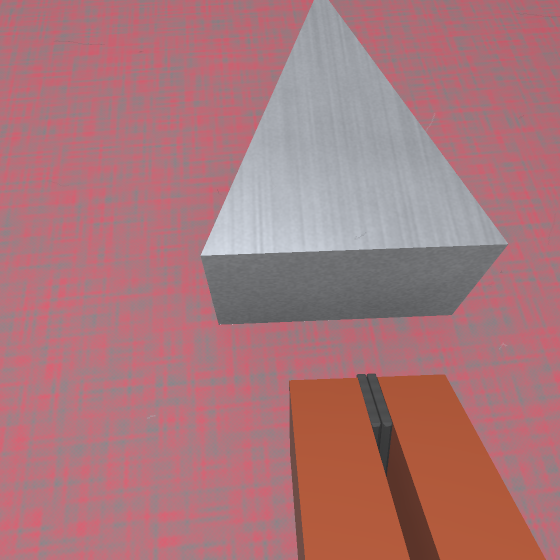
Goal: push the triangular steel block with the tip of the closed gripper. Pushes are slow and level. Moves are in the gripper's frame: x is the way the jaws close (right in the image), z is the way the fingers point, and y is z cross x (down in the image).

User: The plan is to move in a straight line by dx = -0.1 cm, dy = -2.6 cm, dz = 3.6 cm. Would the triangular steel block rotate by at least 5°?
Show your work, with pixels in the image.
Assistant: The push goes from [363, 409] to [338, 225].
In the image, it goes mostly up.
The center of mass is at [332, 191]. Projected to the push's height, it's at [334, 180].
The push's line passes through the center of mass.
Pushing up, through the center of mass, slides it with almost no turn.
Answer: No.
